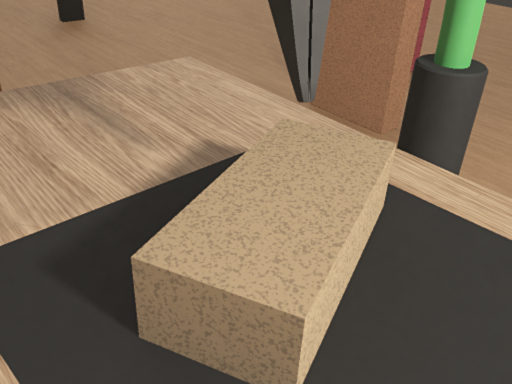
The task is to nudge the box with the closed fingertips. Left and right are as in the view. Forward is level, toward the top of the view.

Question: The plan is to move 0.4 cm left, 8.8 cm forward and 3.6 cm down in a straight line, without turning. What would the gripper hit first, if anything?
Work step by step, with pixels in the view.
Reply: Path of the gripper's tip: (305, 101) to (287, 103)
Height above the table: 9.2 cm to 5.6 cm
Nothing is in the way.
Answer: Nothing
